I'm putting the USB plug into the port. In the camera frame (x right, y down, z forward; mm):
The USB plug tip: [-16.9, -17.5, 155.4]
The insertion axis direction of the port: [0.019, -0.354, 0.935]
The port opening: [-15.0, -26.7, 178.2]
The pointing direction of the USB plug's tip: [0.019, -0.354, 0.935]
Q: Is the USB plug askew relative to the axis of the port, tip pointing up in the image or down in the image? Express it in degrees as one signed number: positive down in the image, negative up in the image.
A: 0.0
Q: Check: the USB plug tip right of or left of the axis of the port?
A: Left
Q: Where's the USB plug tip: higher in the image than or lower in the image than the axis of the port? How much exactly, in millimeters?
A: Lower, 1 mm
